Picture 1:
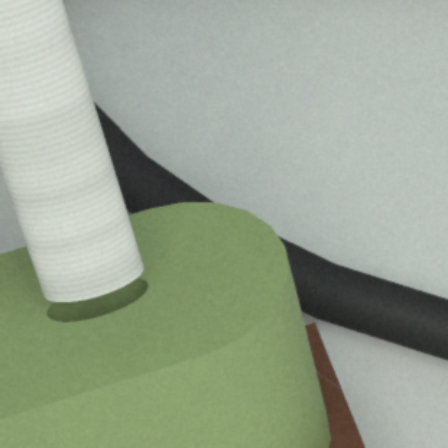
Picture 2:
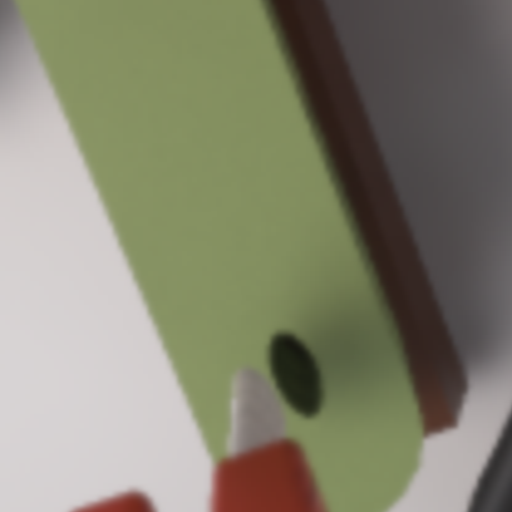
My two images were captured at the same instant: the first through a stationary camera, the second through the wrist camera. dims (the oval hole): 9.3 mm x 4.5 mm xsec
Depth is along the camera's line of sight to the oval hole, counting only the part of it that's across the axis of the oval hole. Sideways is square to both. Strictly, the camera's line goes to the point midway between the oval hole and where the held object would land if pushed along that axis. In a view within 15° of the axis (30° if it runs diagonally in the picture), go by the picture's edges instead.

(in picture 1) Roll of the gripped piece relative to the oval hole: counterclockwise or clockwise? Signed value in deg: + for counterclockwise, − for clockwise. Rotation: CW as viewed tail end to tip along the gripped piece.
-1
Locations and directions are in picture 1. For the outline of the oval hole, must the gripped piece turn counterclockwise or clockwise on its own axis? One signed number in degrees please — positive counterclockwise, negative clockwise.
1
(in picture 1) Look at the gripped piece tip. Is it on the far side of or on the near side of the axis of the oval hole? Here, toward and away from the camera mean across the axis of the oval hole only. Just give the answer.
near side
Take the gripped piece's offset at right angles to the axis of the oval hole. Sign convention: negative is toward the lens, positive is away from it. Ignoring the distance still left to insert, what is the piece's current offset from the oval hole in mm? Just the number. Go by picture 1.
-3.8
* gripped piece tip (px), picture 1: (94, 282)
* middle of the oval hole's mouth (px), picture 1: (97, 299)
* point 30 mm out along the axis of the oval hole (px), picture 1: (13, 39)
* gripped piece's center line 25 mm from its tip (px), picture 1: (22, 62)
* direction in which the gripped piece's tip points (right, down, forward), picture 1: [0.07, 0.69, 0.72]
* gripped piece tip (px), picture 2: (259, 409)
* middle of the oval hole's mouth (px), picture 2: (296, 374)
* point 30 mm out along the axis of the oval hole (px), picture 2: (302, 500)
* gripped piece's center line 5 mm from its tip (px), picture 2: (259, 428)
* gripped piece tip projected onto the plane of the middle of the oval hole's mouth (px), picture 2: (260, 389)
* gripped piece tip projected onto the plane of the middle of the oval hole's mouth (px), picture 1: (108, 326)
